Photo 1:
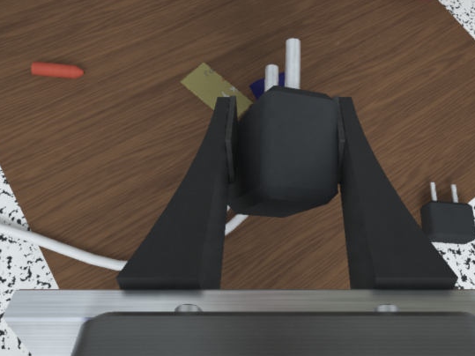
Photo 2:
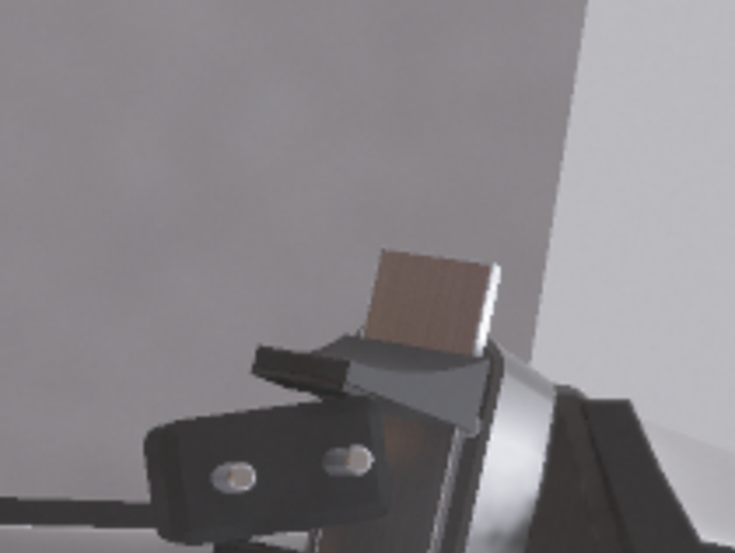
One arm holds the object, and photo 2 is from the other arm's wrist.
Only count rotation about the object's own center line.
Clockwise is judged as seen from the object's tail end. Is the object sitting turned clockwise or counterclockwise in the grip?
clockwise
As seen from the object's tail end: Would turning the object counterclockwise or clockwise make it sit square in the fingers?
counterclockwise
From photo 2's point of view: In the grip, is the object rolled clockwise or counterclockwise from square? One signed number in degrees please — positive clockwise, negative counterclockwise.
-20
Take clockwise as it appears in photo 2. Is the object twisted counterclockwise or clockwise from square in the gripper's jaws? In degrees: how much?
20° counterclockwise
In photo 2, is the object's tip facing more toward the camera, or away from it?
toward
